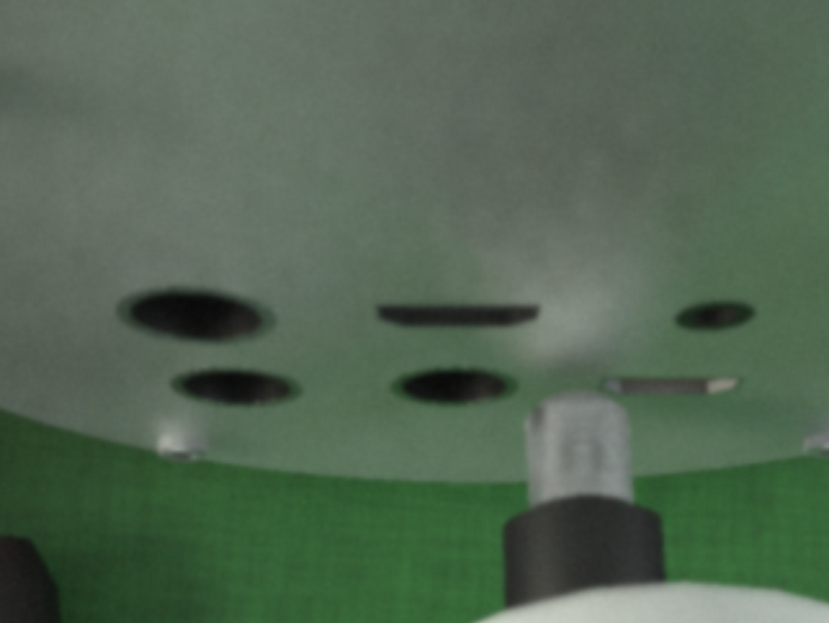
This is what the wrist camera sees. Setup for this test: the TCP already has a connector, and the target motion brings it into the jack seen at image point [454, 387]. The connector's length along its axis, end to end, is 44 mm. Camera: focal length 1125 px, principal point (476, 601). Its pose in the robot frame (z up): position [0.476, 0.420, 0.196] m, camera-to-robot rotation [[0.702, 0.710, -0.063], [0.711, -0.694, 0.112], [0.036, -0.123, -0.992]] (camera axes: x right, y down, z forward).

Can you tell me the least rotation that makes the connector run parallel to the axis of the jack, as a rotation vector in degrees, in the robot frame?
[5, 6, 0]
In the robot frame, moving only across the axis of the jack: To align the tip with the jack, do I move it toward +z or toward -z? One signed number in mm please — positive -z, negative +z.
+1
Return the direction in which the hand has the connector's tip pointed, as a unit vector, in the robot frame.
[-0.72, 0.68, -0.13]
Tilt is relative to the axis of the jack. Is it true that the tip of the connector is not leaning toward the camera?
Yes
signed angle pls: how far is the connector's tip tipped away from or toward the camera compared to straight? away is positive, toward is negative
+8°
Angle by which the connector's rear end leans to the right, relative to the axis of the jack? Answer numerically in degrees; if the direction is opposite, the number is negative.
+1
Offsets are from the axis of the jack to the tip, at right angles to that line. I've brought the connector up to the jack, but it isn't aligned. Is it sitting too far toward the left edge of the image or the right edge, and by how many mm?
The right edge, 13 mm
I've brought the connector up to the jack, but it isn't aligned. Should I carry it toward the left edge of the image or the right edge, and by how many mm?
The left edge, 13 mm
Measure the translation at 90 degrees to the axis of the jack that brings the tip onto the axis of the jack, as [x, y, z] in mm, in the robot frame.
[-9.2, -9.6, -0.5]
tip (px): (575, 406)
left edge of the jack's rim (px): (401, 388)
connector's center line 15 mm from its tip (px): (582, 536)
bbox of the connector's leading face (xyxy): [540, 390, 611, 420]
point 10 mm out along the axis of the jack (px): (455, 475)
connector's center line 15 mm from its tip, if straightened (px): (579, 540)
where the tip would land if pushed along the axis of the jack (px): (575, 385)
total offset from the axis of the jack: 13 mm
